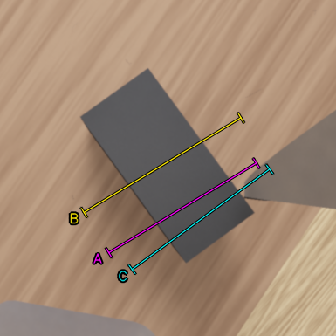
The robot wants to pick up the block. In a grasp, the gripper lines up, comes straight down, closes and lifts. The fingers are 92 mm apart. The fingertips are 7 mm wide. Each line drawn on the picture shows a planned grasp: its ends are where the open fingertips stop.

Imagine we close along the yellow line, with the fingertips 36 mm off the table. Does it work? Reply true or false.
true
